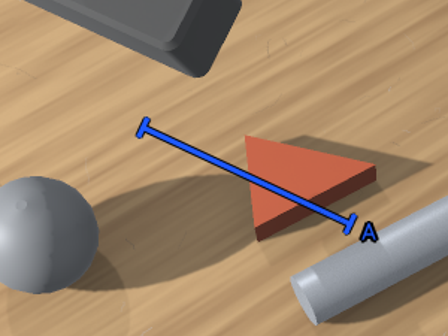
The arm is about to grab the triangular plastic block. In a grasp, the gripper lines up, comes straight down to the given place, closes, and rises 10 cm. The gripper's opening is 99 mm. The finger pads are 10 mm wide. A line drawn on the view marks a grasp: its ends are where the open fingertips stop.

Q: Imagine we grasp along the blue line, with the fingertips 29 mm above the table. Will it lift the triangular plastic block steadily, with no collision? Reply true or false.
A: false
